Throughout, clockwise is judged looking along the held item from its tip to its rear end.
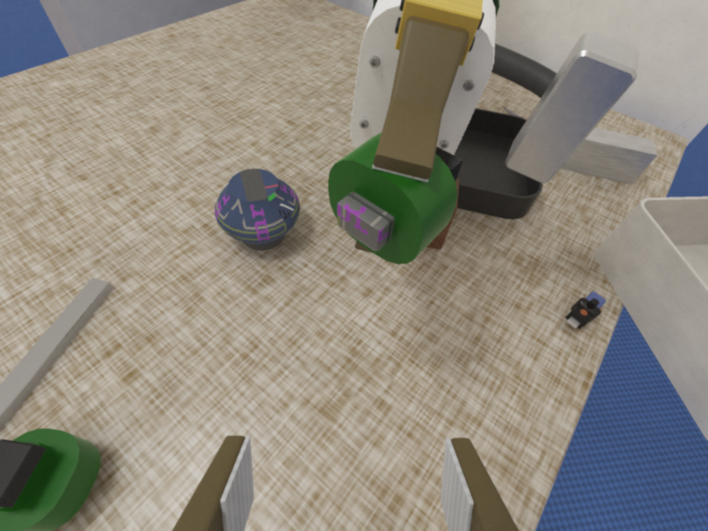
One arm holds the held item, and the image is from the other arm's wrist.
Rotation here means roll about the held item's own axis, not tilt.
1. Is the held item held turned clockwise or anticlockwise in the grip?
Anticlockwise
